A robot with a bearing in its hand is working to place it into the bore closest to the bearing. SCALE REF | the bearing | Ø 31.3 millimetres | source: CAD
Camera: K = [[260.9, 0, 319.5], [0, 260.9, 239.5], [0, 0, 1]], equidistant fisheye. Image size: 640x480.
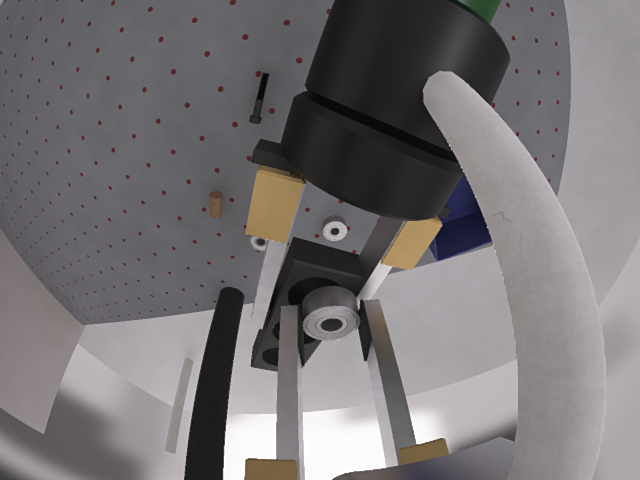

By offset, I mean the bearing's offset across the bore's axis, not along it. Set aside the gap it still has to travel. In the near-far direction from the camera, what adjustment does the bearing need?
Move it nearer the camera.
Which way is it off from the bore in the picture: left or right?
Right
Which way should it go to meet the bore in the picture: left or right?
Left
